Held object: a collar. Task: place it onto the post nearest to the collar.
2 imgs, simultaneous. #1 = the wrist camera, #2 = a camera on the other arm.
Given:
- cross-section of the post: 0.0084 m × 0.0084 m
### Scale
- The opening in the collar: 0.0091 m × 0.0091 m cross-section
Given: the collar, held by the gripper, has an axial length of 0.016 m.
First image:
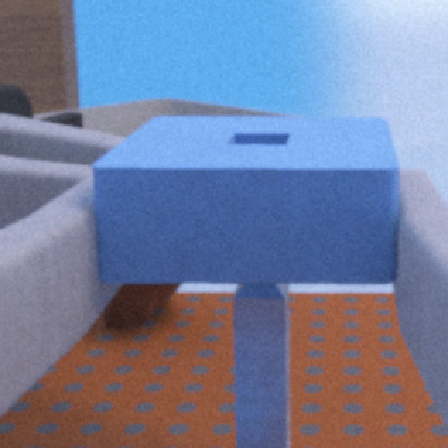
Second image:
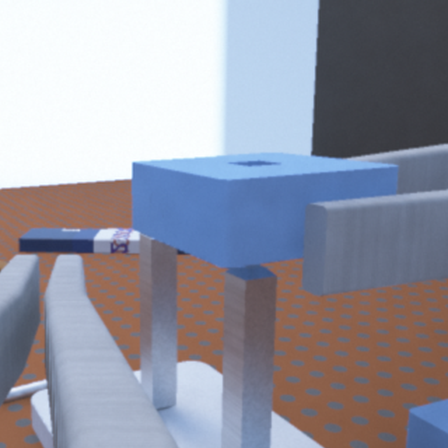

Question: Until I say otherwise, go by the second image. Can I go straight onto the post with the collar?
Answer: Yes. It's lined up and straight, so guide it straight on.

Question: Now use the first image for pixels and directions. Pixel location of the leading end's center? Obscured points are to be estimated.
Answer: (261, 238)

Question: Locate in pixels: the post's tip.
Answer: (261, 278)

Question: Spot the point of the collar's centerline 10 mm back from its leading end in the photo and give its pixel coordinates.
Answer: (260, 178)

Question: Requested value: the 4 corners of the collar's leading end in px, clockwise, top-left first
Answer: (158, 204), (385, 205), (398, 285), (94, 283)

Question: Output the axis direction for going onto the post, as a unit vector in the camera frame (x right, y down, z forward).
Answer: [0.00, 0.98, 0.20]

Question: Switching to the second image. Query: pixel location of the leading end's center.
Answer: (252, 236)

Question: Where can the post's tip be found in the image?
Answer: (250, 265)

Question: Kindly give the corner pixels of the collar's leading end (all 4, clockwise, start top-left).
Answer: (129, 229), (271, 213), (396, 245), (223, 269)

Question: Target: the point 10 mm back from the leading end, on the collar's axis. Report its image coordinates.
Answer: (253, 192)

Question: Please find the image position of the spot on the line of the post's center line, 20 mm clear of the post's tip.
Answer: (253, 177)

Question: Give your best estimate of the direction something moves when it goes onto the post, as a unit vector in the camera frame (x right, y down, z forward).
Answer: [0.02, 0.98, 0.22]

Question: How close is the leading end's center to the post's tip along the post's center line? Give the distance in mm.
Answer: 6.7 mm

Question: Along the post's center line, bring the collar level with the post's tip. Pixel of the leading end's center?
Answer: (251, 265)

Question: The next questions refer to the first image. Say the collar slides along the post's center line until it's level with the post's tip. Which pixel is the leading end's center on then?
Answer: (261, 278)

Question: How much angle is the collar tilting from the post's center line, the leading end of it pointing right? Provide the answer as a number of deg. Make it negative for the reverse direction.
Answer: 0
